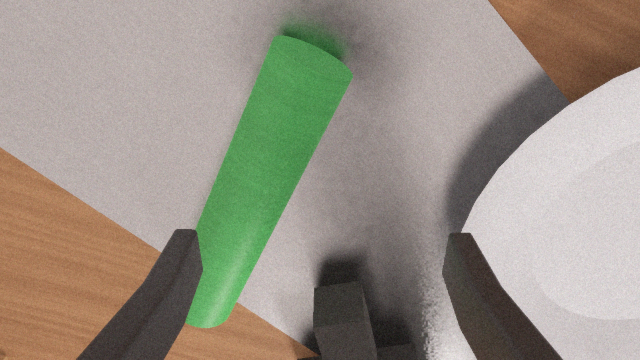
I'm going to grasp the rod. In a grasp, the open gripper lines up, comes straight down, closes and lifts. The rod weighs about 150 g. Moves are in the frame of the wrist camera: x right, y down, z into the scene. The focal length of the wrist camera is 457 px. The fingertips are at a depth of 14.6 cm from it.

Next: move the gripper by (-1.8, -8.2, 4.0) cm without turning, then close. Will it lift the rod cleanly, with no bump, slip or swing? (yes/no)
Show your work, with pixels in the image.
Open fingertips: (181, 35) and (373, 36)
Their height above the table: 2.3 cm
Way in: clear.
The fingers overlap it by 1.4 cm from their tips.
They meet a corner or a slope.
That's too steep for friction to hold.
Answer: no

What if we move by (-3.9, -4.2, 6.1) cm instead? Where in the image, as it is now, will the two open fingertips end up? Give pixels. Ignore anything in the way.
(148, 138) and (321, 140)

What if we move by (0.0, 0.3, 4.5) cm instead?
(228, 242) and (415, 244)
